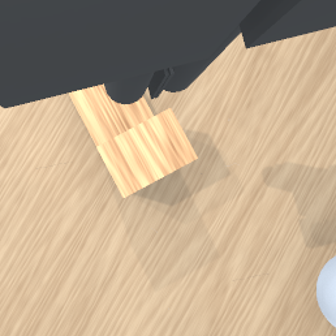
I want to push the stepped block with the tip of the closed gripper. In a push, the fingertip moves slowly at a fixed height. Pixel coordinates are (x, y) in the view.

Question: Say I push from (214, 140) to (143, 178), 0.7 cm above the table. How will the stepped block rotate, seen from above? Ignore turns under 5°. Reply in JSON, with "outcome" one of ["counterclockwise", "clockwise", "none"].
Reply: {"outcome": "clockwise"}
